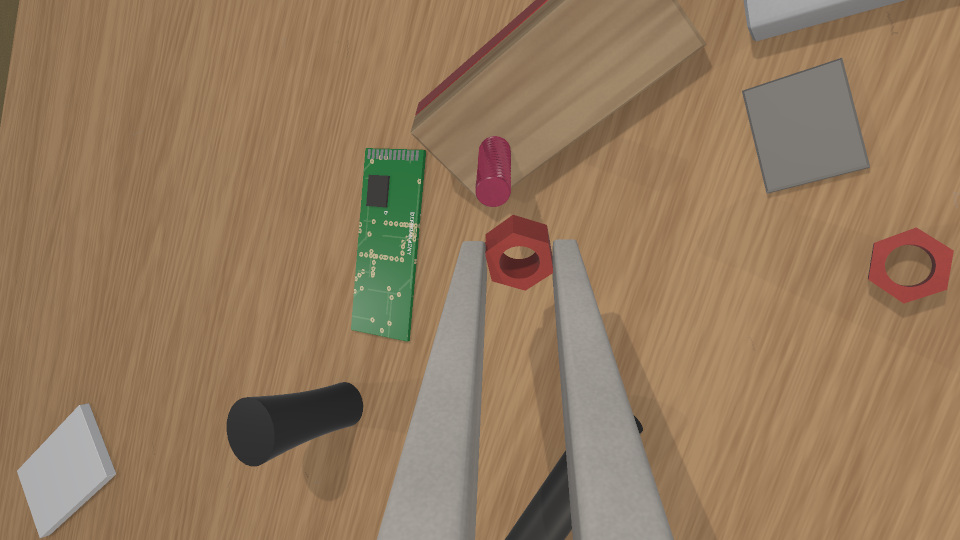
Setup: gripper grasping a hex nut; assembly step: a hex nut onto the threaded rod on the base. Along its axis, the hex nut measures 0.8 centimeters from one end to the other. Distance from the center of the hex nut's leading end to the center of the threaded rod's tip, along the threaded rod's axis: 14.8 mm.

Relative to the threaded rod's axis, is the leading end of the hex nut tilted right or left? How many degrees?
0°
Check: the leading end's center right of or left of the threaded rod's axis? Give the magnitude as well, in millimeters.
7 mm right
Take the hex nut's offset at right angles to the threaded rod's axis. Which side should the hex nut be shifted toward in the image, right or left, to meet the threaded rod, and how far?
Left, 7 mm
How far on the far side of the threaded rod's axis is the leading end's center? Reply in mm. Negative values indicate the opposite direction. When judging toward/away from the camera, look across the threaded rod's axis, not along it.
6
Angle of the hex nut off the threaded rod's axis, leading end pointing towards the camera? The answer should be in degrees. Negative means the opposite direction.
0
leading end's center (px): [519, 243]
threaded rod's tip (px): [492, 192]
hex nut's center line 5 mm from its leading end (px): [519, 254]
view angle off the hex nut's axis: 35°
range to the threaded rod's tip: 18.0 cm
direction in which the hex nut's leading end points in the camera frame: [0.04, -0.61, 0.79]
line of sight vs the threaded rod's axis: 31°
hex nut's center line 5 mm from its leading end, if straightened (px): [519, 254]
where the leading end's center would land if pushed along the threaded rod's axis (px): [518, 212]
